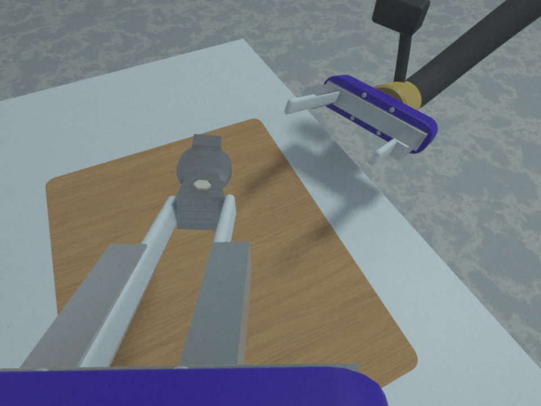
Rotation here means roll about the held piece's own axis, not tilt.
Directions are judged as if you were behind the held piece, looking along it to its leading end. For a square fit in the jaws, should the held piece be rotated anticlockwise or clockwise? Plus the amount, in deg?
Anticlockwise, 10 degrees
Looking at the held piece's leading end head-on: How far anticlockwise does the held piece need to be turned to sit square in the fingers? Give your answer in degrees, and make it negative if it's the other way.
-10
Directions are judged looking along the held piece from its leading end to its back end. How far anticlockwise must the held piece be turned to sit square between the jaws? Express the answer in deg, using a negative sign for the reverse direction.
-10
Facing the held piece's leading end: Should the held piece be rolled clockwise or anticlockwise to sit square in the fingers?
Clockwise
